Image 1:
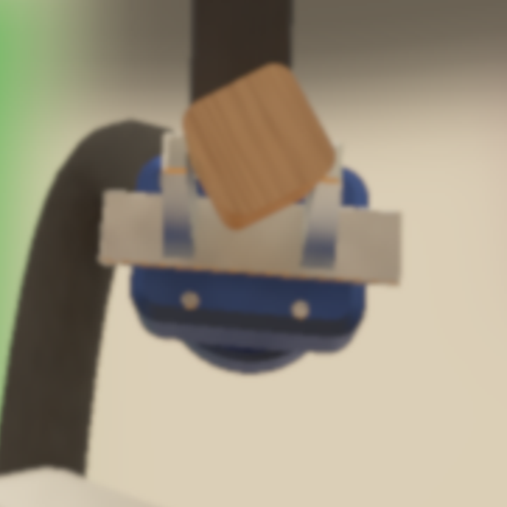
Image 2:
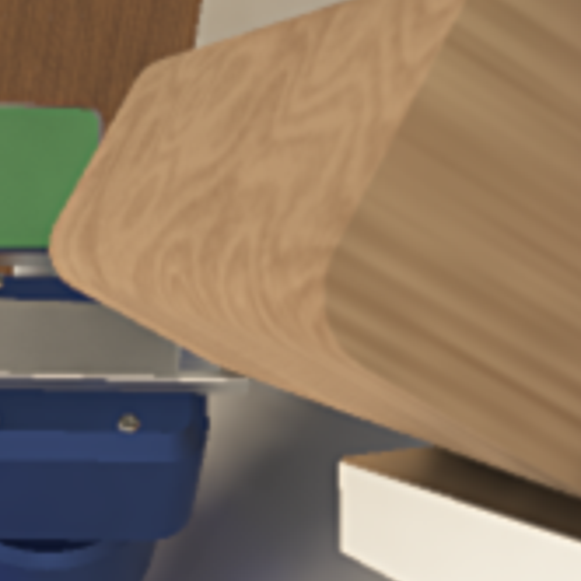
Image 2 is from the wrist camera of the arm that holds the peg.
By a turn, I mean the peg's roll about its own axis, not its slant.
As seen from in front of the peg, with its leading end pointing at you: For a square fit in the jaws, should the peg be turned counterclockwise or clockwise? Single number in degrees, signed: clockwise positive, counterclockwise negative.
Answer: 31
